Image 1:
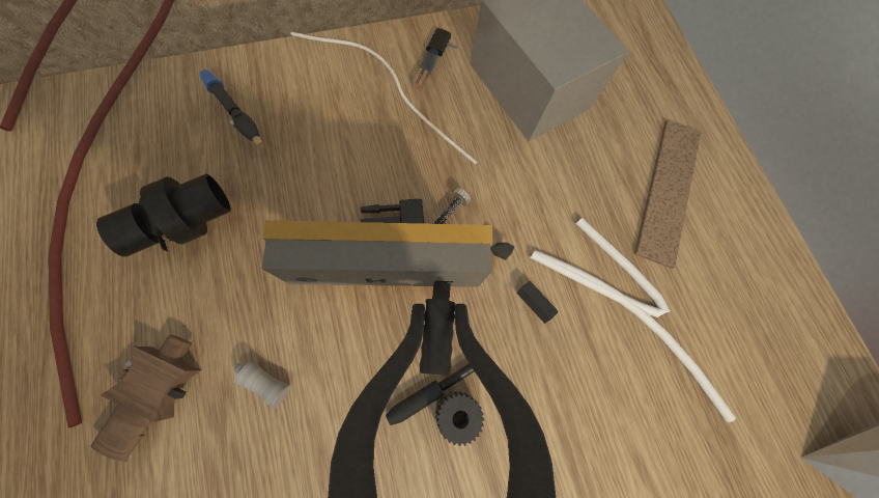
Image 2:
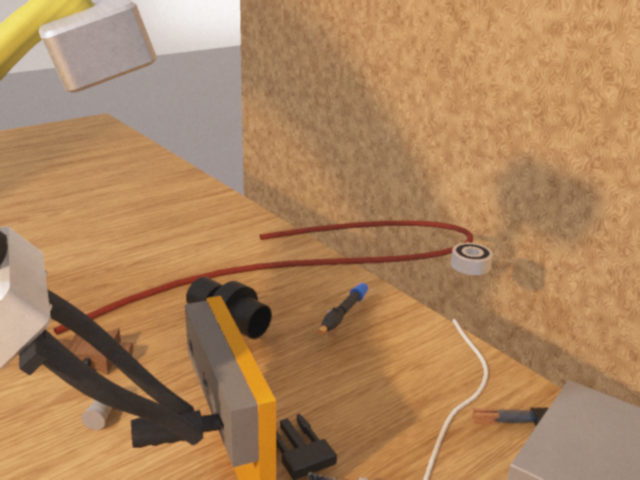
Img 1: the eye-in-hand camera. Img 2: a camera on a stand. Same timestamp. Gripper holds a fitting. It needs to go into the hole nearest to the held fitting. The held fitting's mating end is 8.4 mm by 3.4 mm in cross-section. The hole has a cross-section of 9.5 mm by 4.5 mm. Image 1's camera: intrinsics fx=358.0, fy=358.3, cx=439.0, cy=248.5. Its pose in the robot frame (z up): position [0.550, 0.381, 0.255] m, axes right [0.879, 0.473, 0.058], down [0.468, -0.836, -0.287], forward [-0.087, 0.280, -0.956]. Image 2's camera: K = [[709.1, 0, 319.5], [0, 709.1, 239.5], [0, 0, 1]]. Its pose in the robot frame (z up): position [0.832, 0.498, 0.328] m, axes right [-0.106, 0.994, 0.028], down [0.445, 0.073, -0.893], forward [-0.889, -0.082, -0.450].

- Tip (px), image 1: (442,282)
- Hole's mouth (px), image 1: (444,281)
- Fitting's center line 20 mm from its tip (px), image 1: (439,320)
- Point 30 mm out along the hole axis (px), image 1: (444,339)
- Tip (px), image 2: (220,421)
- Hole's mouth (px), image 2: (221,422)
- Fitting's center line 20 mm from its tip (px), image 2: (182,426)
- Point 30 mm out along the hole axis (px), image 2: (165,435)
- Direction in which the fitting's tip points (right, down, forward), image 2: [0.95, -0.06, 0.30]
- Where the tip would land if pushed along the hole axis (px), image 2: (221,421)
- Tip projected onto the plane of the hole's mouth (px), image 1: (442,281)
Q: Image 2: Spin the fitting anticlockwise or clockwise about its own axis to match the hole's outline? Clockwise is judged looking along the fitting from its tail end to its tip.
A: Anticlockwise
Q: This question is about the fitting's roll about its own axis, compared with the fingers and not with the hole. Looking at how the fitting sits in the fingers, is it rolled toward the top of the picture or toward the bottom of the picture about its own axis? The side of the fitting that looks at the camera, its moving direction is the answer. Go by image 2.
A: Down
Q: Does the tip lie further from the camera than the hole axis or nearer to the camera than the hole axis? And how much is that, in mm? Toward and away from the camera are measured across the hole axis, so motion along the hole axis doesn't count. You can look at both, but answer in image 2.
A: 0.9 mm further
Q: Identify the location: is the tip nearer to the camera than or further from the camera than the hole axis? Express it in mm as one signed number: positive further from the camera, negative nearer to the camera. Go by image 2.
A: +0.9
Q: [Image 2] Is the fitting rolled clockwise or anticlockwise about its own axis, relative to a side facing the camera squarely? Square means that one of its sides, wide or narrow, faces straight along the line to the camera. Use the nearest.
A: Anticlockwise
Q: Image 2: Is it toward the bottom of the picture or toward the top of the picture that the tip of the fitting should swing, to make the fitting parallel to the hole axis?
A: Up
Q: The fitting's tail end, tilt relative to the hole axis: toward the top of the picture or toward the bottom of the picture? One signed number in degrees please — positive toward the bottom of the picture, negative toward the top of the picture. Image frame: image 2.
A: -5.6
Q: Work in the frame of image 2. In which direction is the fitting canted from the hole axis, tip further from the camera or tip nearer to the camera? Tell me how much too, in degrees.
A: 1.3° nearer
